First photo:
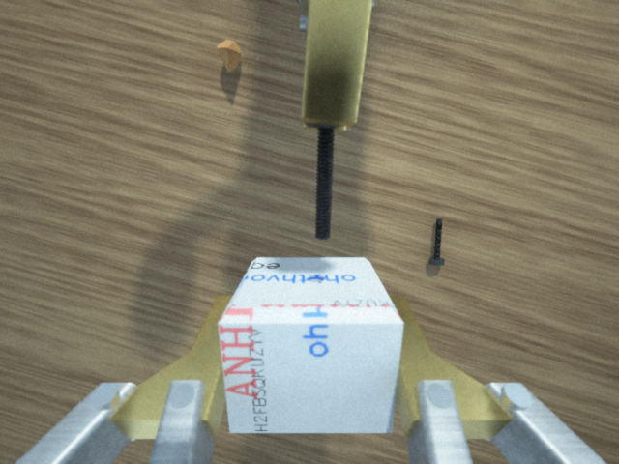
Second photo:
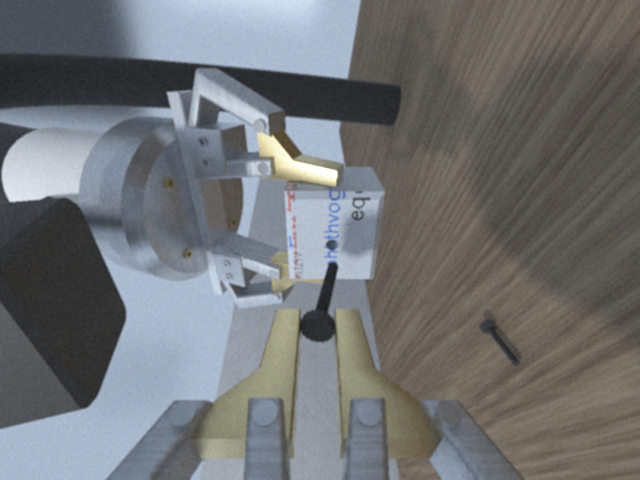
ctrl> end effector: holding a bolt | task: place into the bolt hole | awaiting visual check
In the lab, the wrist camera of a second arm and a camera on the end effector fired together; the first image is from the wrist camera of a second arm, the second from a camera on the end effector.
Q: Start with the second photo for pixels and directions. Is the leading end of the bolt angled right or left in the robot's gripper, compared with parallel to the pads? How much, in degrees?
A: 11° right
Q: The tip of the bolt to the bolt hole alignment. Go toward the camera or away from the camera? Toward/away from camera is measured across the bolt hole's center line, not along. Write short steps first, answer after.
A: The second photo: leading end at (333,266), bolt hole at (332,244)
The first photo: leading end at (322,236), bolt hole at (315,278)
Let g be the gap along the axis, d the offset away from the second photo's camera, and s the offset to the right in the second photo
s ≈ -0.2 mm
In the second photo it looks 7.6 mm out along the axis: 0.52 g + 0.85 d = 7.6
In the first photo it looks 10.7 mm out along the axis: 0.91 g + 0.05 d + 0.42 s = 10.7
Solving: g = 11.8 mm, d = 1.8 mm
Answer: toward
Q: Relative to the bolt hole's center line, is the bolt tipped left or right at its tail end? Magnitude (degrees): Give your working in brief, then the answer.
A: Leading end at (333,266)
30 mm back along its center line: (316,329)
If it were straight, that would be at (337,330)
The difference has a component of 21.1 px left
At about 3.7 px/mm, that's 21.1 / 3.7 = 5.7 mm
Its tail end leans asin(5.7 / 30) = 11° that way, so its leading end points right
Answer: 11° left
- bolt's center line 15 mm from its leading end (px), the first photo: (324,179)
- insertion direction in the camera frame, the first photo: [0.00, 0.96, 0.28]
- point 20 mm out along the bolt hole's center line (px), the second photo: (334,276)
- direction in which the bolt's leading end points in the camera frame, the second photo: [0.18, -0.52, 0.84]
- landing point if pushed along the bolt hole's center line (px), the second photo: (332,248)
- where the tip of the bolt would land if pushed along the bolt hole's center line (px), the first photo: (322,278)
